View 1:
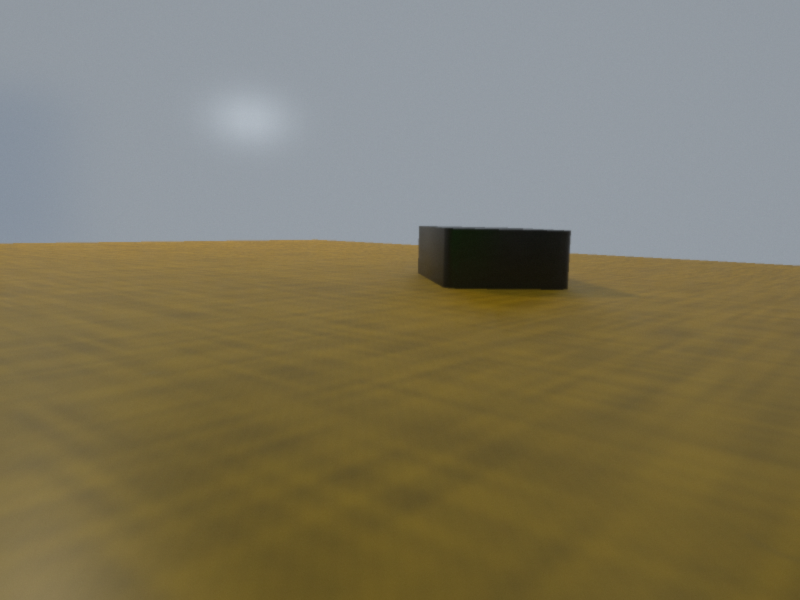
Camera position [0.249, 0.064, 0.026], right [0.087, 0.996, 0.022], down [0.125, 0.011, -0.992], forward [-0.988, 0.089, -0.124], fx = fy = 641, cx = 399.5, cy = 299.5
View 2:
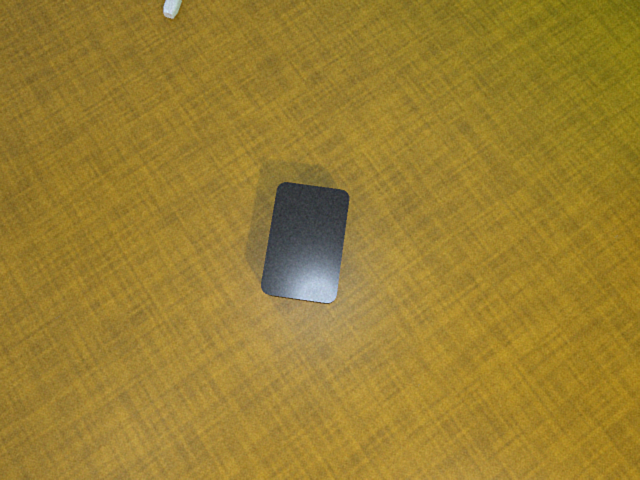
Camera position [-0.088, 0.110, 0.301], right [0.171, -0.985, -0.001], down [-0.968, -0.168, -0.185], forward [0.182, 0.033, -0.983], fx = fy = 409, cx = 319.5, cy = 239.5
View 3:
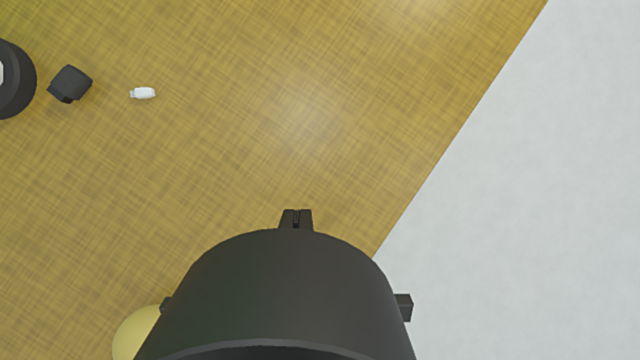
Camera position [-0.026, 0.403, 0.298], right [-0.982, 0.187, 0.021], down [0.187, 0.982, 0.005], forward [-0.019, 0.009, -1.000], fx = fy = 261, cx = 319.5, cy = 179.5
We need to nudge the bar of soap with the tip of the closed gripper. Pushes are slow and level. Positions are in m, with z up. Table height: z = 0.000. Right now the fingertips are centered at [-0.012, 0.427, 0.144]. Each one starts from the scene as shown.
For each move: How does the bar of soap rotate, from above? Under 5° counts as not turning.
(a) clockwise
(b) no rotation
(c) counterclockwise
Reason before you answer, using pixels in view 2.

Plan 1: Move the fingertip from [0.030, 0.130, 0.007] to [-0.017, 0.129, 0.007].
Center of mass: [306, 243]
Path: [320, 156] to [311, 216]
Looking along the push, its line passes 0.001 m left of the center of mass.
That leaves almost no lever to turn it.
Answer: b

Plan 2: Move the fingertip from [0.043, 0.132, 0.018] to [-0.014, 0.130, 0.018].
Center of mass: [306, 243]
Path: [321, 135] to [310, 209]
The line of the push goes through the center of mass.
That leaves almost no lever to turn it.
Answer: b
